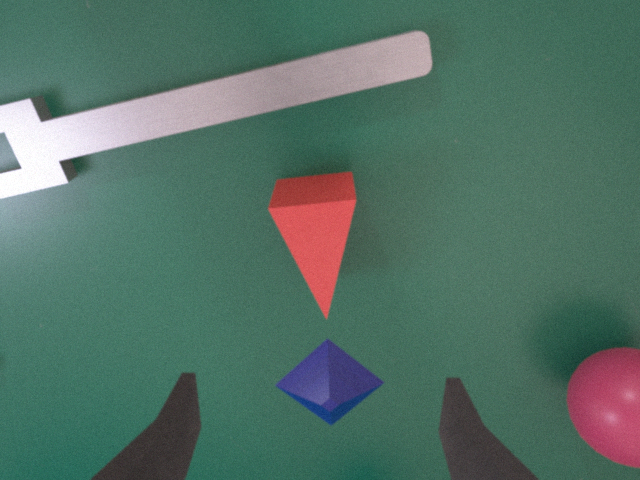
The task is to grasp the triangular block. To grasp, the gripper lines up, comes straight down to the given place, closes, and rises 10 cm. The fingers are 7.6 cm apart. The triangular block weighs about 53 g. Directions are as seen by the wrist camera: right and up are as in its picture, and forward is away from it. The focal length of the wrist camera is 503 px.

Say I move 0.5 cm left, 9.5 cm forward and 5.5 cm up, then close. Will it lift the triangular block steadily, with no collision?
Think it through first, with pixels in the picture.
Open fingertips: (234, 230) and (386, 232)
Their height above the table: 3.4 cm
Way in: clear.
The fingers overlap it by 1.1 cm from their tips.
Width at the pads: 3.6 cm
Once gripped, the pads press on it about 20° from head-on.
Weight: about 53 g
Center of mass: (317, 227), 0.3 cm horizontally from the middle of where it's gripped
The pads can hold that.
Answer: Yes.

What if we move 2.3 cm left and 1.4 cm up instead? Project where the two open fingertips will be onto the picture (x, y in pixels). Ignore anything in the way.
(123, 354) and (367, 359)

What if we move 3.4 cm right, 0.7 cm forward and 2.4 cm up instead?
(306, 319) and (540, 324)

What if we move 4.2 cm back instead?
(153, 460) and (487, 466)

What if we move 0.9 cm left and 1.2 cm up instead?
(169, 363) and (413, 367)

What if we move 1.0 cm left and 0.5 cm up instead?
(167, 383) and (410, 388)

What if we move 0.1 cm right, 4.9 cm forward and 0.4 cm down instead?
(229, 372) and (414, 376)

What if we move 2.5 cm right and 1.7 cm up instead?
(278, 346) and (522, 351)
